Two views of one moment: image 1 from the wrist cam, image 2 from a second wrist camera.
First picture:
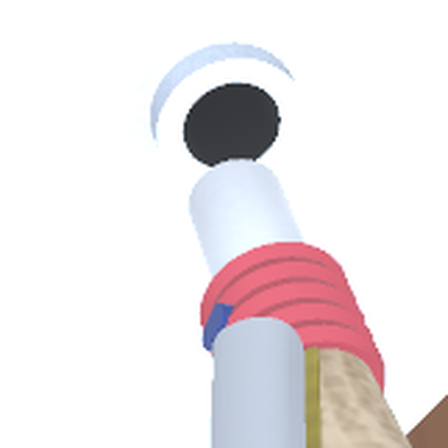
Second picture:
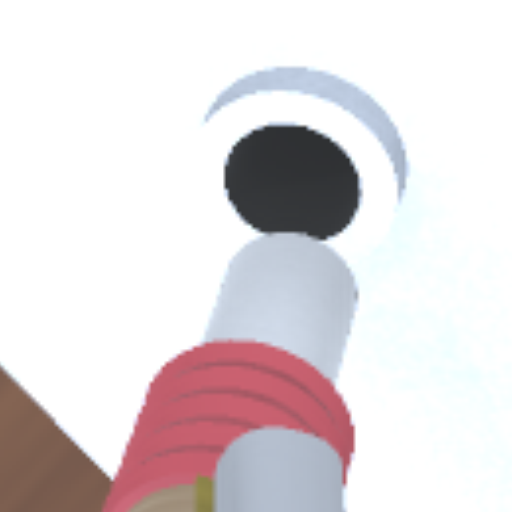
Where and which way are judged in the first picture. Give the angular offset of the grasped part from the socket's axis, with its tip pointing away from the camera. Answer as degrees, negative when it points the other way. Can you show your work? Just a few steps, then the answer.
Tip at (234, 197)
30 mm back along its center line: (311, 399)
If it were straight, that would be at (316, 386)
The difference has a component of 11.0 px farther from the camera
At about 8.99 px/mm, that's 11.0 / 8.99 = 1.2 mm
Its back end leans asin(1.2 / 30) = 2° that way, so its tip points closer to the camera
Answer: -2
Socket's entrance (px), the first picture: (231, 126)
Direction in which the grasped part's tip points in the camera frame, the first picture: [-0.25, -0.53, 0.81]
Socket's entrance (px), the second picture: (292, 184)
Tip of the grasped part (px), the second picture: (291, 286)
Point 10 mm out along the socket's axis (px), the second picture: (261, 259)
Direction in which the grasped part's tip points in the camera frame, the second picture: [0.20, -0.50, 0.84]
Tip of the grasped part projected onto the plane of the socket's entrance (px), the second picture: (324, 201)
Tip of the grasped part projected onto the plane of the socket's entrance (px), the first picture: (209, 139)
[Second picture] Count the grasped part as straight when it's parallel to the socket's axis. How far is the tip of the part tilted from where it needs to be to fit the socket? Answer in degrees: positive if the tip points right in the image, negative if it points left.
-2°
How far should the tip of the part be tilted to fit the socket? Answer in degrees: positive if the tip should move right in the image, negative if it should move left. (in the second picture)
+2°
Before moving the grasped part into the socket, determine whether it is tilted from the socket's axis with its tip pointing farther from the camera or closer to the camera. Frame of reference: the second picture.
Farther
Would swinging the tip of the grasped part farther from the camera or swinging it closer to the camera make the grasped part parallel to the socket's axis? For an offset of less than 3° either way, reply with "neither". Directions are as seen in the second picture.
neither
